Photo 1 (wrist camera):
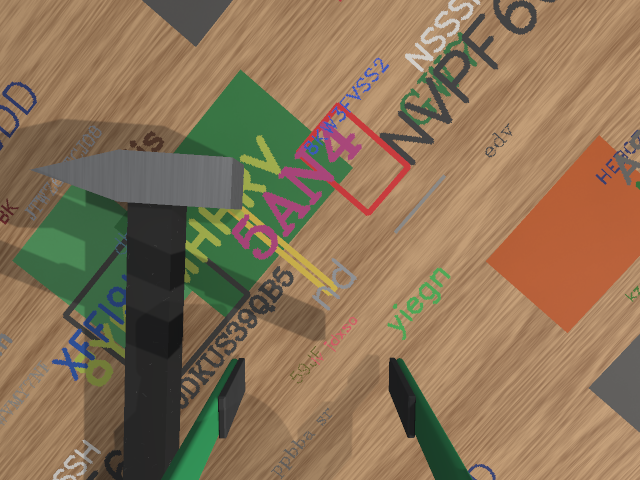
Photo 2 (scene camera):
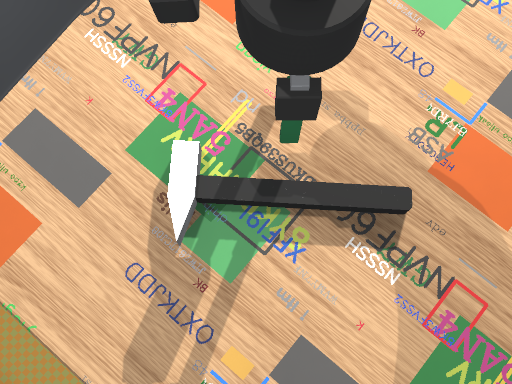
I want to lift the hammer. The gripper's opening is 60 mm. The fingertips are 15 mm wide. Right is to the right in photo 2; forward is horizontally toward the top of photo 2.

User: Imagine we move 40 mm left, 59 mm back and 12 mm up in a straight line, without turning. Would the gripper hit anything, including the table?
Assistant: No.
